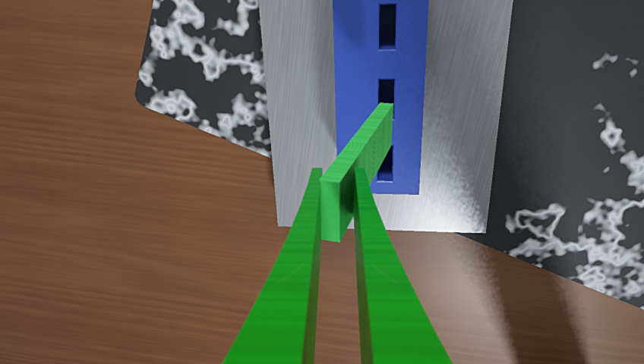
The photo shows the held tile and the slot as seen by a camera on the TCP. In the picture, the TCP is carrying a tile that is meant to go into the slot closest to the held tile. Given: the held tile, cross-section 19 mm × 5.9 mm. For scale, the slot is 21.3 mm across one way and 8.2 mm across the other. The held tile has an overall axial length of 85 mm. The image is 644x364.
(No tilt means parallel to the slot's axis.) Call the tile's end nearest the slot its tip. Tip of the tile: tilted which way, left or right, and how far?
10° to the right
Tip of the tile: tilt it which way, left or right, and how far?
10° to the left
